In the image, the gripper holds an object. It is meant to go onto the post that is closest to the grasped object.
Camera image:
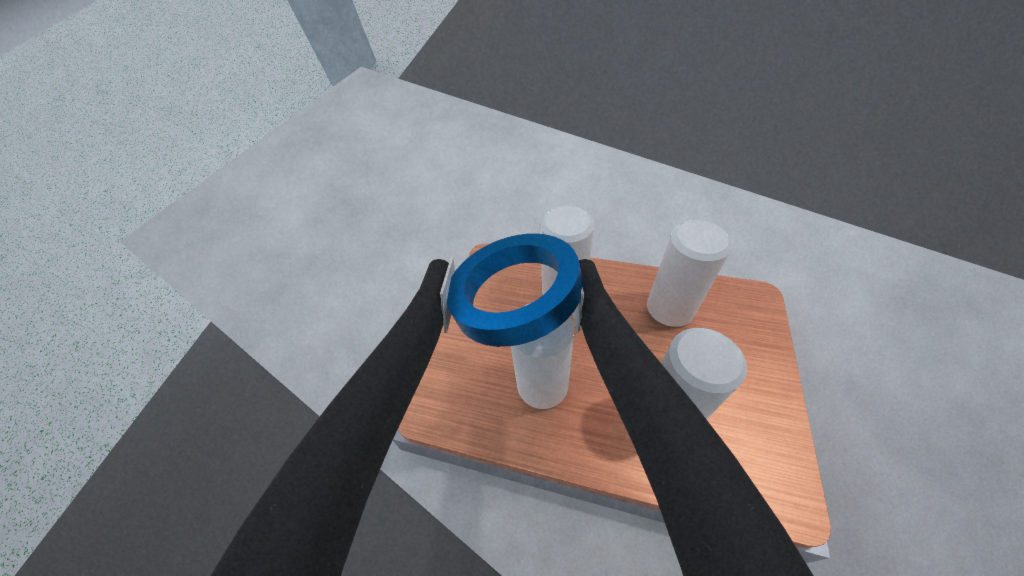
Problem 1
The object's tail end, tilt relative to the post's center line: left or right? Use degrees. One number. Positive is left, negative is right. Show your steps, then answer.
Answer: Leading end at (517, 293)
10 mm back along its center line: (508, 270)
If it were straight, that would be at (515, 273)
The difference has a component of 7.0 px left
At about 3.3 px/mm, that's 7.0 / 3.3 = 2.1 mm
Its tail end leans asin(2.1 / 10) = 12° that way, so its leading end points right
Answer: +12

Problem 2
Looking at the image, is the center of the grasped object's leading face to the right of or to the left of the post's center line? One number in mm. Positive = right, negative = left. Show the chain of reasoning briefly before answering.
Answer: Leading end at (517, 293), post at (541, 325)
Gap along the axis ≈ 15.1 mm
Pushed straight on, it lands at (519, 319)
Its miss has a component of 20.7 px left
Scale that way ≈ 2.86 px/mm
Offset = 20.7 / 2.86 = 7.2 mm
Answer: -7.2

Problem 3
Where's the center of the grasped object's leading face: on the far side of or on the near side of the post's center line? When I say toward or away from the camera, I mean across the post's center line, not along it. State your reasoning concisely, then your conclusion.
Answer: Leading end at (517, 293), post at (541, 325)
Gap along the axis ≈ 15.1 mm
Pushed straight on, it lands at (519, 319)
Its miss has a component of 6.8 px to the far side
Scale that way ≈ 2.41 px/mm
Offset = 6.8 / 2.41 = 2.8 mm
Answer: Far side

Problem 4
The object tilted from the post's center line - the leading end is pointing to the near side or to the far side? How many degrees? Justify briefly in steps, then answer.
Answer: Leading end at (517, 293)
10 mm back along its center line: (508, 270)
If it were straight, that would be at (515, 273)
The difference has a component of 4.2 px to the far side
At about 2.52 px/mm, that's 4.2 / 2.52 = 1.7 mm
Its tail end leans asin(1.7 / 10) = 10° that way, so its leading end points to the near side
Answer: 10° to the near side

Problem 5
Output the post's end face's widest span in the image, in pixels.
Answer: 55

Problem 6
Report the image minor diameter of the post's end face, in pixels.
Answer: 46

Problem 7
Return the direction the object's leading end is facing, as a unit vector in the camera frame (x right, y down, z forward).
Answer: [0.29, 0.71, 0.65]

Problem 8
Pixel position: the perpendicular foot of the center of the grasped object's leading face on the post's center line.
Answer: (540, 299)

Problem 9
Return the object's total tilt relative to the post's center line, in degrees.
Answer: 16
